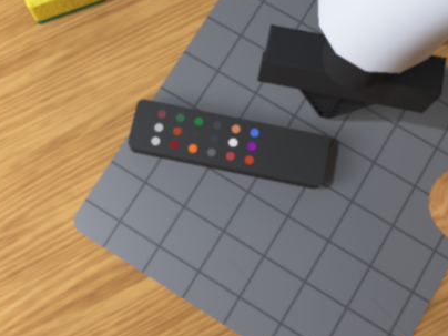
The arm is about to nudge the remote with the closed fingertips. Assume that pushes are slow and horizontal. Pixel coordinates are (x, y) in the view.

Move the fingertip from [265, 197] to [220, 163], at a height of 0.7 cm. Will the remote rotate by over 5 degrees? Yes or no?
No
